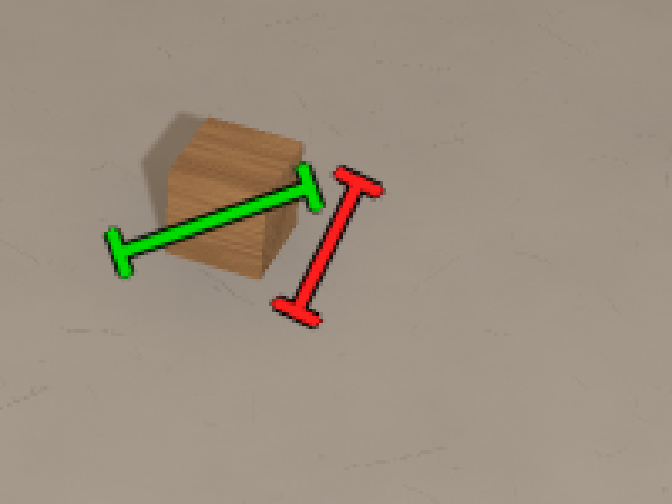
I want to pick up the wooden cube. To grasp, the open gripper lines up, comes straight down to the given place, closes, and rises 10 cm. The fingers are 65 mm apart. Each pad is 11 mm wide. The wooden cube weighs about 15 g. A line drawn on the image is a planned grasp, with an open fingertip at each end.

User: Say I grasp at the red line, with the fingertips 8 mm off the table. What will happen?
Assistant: The fingers miss it, and close on air.
